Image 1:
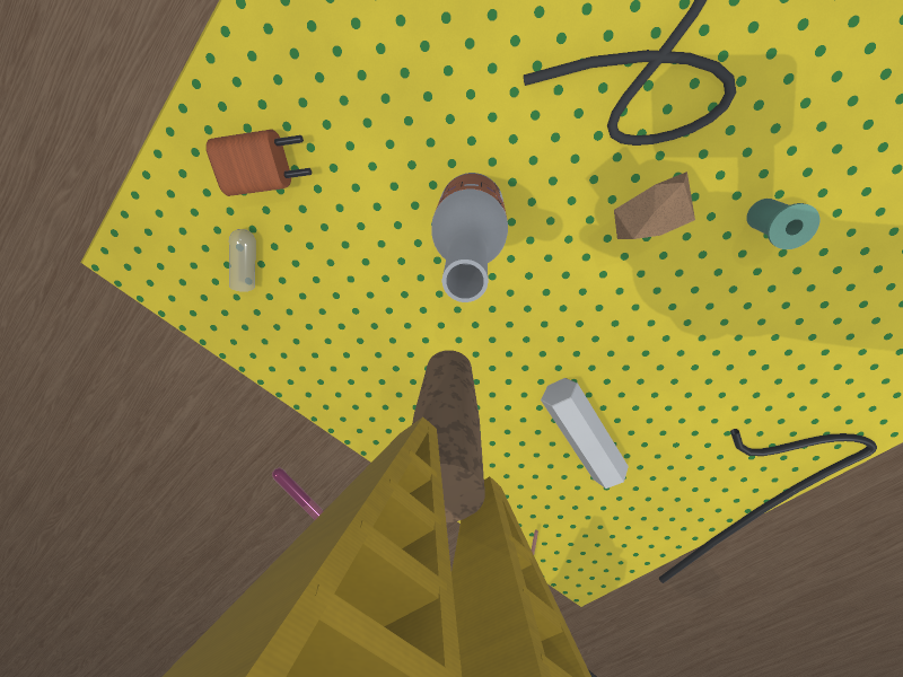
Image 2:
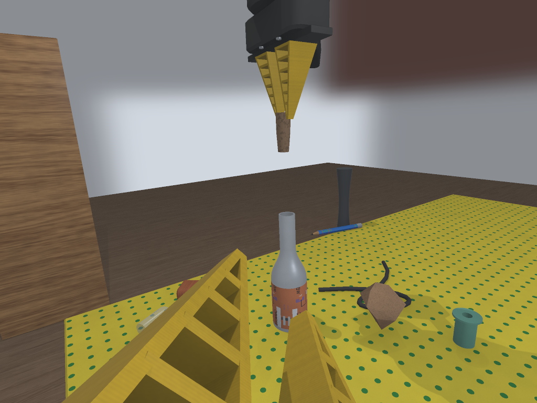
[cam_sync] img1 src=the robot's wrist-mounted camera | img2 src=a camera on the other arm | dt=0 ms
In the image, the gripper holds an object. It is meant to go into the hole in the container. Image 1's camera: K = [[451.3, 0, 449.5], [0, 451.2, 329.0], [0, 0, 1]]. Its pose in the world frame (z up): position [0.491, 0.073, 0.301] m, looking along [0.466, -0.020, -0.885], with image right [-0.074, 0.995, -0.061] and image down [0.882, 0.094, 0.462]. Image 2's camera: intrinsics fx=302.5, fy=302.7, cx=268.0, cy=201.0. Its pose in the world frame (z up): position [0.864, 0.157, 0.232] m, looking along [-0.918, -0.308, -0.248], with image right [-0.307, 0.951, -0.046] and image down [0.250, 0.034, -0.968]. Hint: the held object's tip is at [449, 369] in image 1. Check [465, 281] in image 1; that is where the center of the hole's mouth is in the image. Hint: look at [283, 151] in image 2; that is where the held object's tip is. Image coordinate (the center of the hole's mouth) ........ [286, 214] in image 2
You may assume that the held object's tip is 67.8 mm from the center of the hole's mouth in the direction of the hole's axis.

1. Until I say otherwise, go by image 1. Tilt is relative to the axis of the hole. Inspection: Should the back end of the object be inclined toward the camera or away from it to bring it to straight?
The back end should be inclined 2° toward the camera.
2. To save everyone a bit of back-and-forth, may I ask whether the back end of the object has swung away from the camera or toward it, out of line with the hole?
Away
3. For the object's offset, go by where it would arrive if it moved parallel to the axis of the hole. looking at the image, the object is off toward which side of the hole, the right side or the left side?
the left side
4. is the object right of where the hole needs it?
no
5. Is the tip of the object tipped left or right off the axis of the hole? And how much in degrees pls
Left, 2°
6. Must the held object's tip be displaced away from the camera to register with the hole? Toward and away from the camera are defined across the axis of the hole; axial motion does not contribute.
Yes
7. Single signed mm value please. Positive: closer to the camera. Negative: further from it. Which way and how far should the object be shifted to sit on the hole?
-2
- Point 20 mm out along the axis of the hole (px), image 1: [463, 302]
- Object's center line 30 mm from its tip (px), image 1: [444, 455]
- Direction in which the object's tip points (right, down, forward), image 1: [0.03, -0.49, 0.87]
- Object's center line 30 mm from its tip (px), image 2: [283, 122]
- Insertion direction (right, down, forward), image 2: [0.05, 0.97, 0.25]
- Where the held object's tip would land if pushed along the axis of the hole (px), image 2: [285, 213]
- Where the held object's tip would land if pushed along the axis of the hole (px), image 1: [460, 275]
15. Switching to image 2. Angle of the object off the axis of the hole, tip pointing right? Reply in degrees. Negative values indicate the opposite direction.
-1
